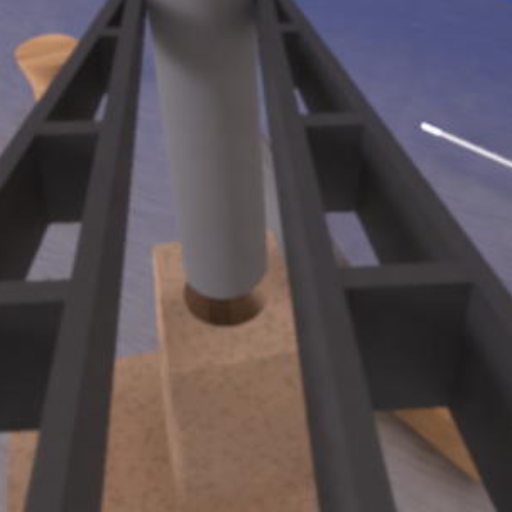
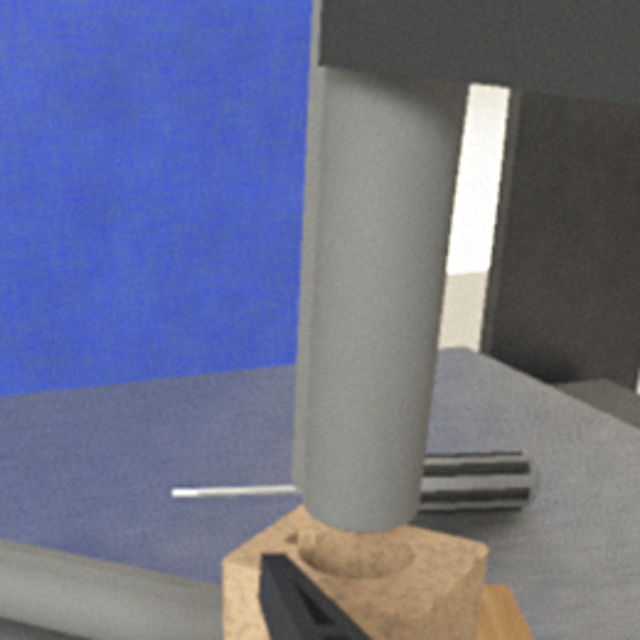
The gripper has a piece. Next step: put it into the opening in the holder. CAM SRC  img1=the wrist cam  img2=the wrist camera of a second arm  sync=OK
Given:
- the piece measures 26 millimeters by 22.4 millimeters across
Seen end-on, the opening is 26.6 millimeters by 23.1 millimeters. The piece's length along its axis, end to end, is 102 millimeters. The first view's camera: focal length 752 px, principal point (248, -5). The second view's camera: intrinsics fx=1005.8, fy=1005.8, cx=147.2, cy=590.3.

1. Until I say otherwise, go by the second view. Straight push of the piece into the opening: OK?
No. Tilt the piece's tail end 5° away from the camera, pivoting on its leading end. Turn it 9° counterclockwise, as seen from its tail end. Then slide it straight in.
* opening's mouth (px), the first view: (226, 291)
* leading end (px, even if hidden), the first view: (226, 263)
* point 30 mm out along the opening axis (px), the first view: (225, 205)
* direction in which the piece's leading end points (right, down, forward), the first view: [0.05, 0.86, 0.50]
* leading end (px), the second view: (359, 505)
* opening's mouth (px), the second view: (355, 552)
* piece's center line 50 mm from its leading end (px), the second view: (382, 246)
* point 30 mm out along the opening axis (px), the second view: (364, 409)
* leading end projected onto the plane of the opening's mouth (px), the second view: (356, 552)
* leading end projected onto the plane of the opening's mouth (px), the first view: (226, 292)
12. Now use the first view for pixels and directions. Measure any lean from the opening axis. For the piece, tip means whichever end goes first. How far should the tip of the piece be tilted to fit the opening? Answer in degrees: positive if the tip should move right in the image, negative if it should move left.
-4°
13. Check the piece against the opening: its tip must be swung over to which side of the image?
Left
